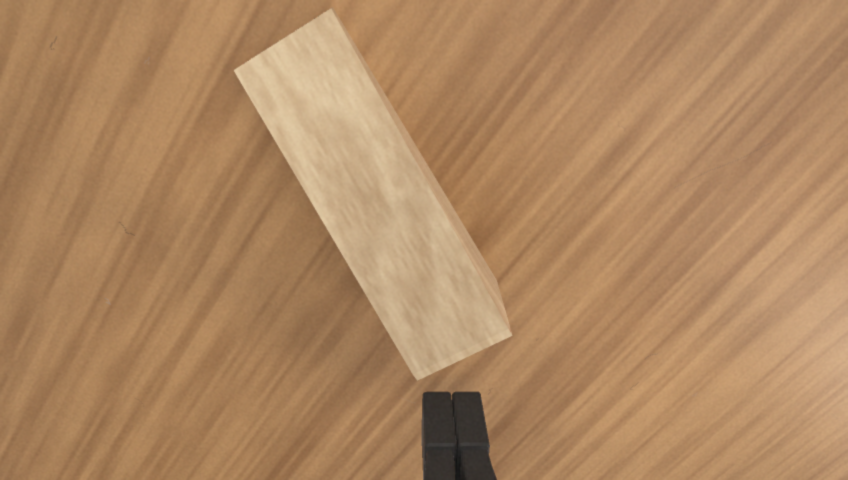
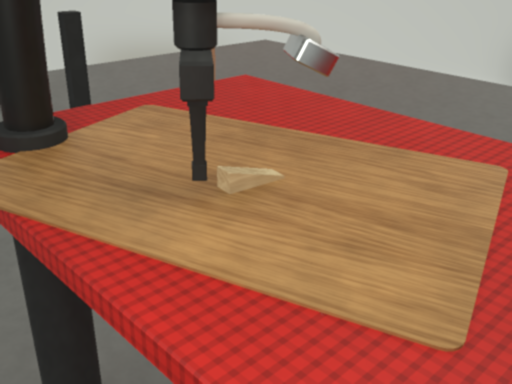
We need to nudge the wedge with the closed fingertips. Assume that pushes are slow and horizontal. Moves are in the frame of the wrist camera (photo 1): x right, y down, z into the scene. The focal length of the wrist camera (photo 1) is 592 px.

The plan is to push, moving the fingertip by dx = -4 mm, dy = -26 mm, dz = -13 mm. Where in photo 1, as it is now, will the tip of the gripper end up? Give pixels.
(433, 316)

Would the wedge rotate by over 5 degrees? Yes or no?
No
